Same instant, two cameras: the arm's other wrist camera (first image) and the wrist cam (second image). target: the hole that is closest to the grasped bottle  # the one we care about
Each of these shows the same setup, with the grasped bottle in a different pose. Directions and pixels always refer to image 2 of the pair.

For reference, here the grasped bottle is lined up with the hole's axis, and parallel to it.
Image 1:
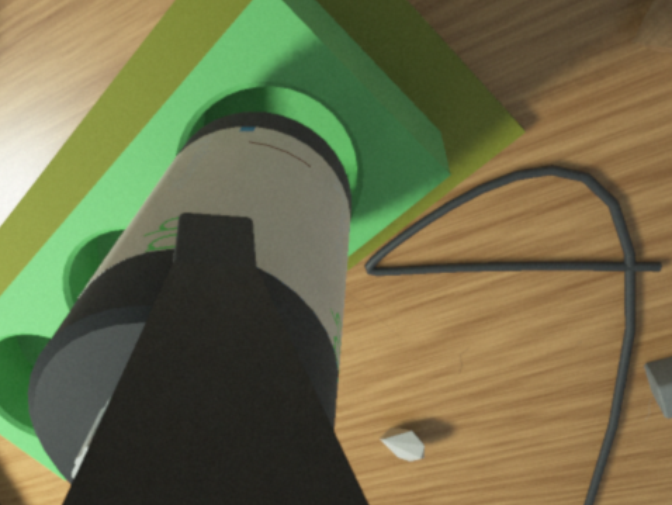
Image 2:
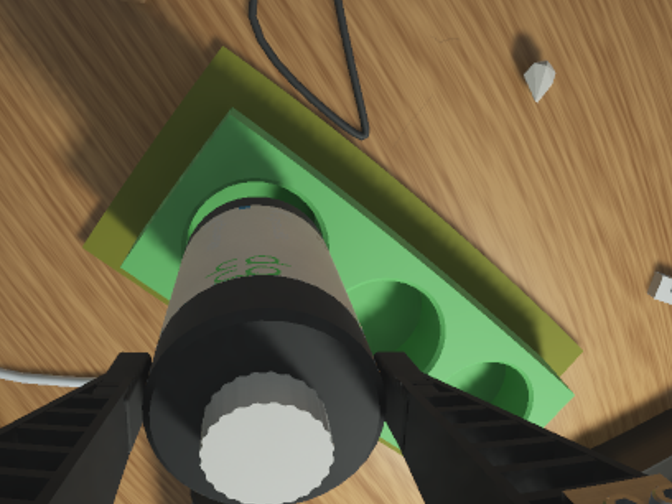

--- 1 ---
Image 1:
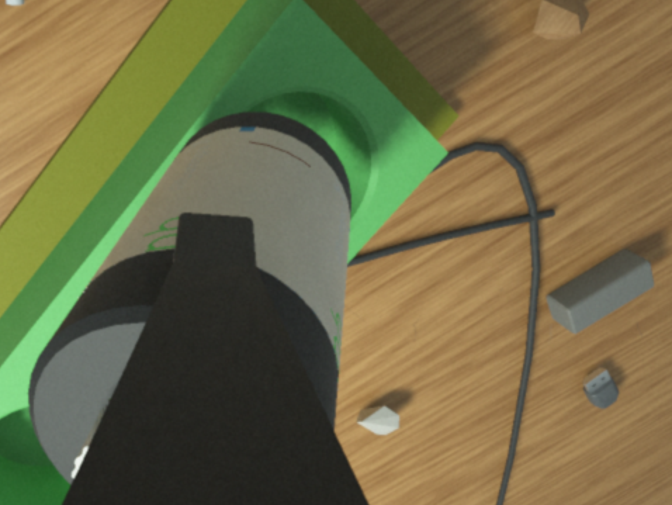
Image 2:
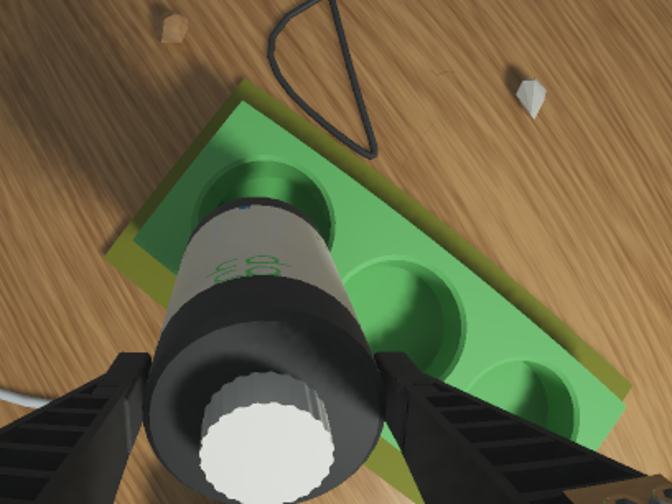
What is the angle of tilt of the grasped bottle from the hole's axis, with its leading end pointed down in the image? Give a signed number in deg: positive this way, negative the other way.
-25

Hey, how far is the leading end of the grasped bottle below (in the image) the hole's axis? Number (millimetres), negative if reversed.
19.4

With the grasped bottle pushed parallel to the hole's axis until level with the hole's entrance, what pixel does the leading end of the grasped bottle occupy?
(260, 269)

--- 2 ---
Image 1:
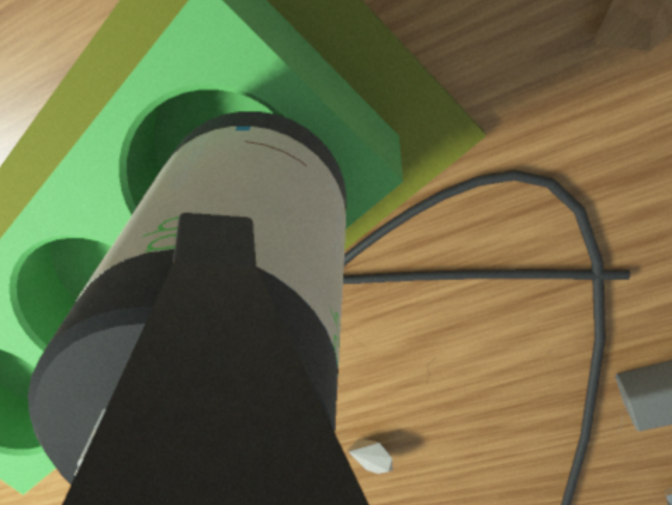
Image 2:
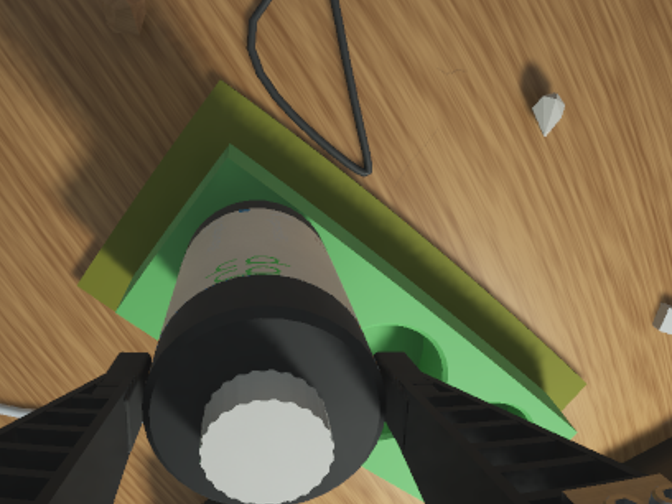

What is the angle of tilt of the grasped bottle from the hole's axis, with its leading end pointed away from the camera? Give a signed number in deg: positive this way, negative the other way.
1

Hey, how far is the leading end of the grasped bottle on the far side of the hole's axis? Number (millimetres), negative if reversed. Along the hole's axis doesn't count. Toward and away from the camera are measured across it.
-13.8

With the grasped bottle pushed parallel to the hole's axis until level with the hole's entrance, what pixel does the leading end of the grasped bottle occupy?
(255, 265)
